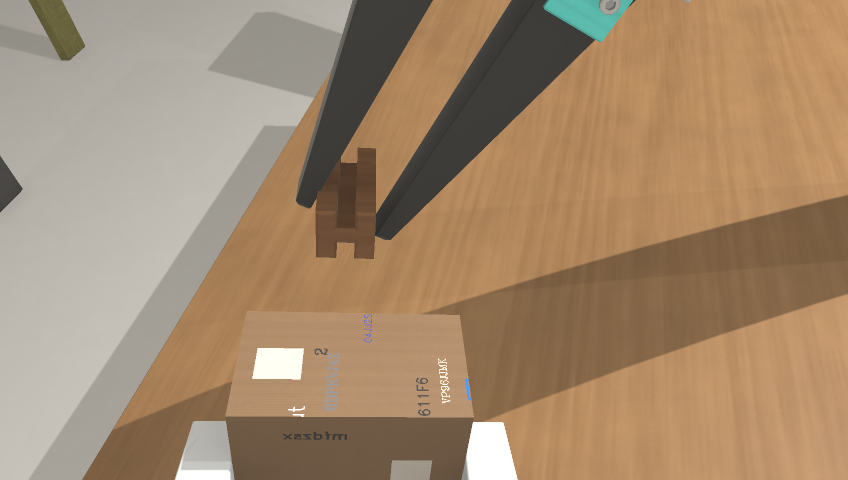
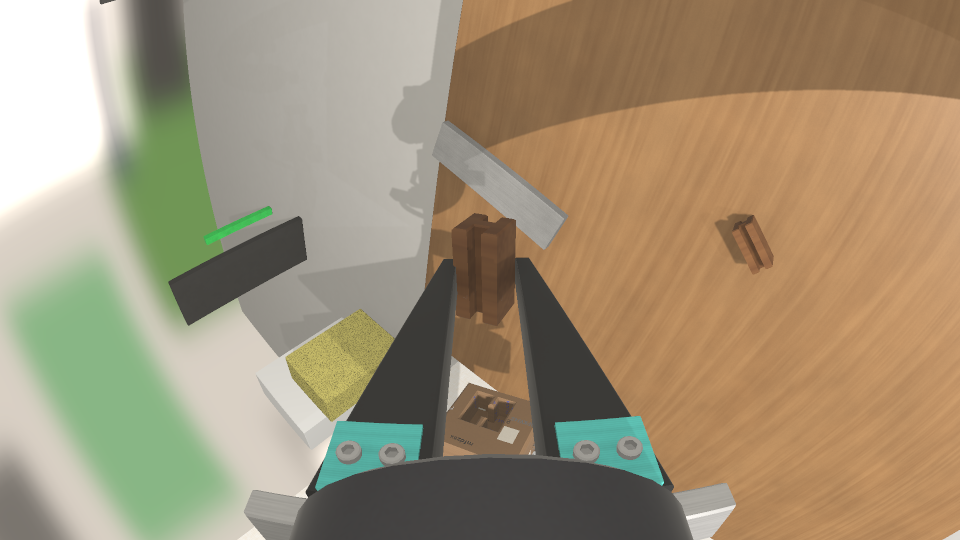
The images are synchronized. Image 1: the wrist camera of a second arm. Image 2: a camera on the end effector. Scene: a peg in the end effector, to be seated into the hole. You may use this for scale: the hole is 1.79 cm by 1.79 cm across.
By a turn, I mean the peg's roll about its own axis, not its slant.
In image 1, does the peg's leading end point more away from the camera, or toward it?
toward
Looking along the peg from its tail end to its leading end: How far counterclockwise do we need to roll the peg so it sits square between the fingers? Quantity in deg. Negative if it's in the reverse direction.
25
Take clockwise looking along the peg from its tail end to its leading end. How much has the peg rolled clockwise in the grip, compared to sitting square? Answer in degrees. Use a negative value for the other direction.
25
